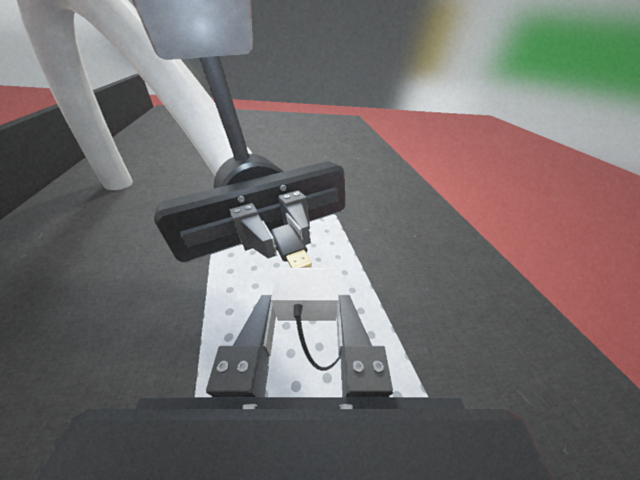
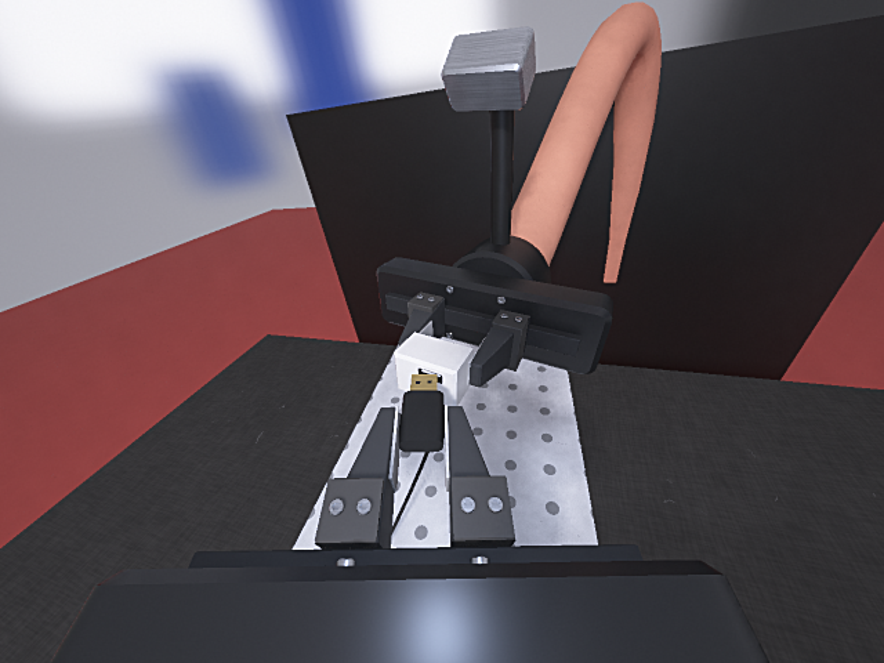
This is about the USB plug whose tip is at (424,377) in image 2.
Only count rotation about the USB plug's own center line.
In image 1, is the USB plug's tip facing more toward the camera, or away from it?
Toward
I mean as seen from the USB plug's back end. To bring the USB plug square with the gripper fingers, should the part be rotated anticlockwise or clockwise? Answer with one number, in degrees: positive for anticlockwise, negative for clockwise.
0
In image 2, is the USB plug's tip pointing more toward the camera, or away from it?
Away
